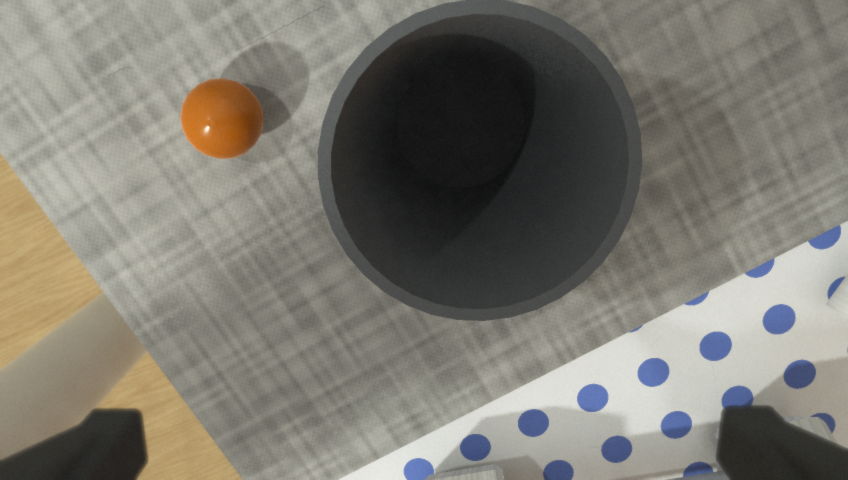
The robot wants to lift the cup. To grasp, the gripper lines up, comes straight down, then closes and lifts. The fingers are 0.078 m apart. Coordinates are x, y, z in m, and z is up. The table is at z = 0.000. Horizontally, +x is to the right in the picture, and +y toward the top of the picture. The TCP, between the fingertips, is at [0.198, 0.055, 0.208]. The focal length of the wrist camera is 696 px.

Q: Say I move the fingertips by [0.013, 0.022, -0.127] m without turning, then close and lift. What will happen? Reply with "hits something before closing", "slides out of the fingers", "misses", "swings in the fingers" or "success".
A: hits something before closing
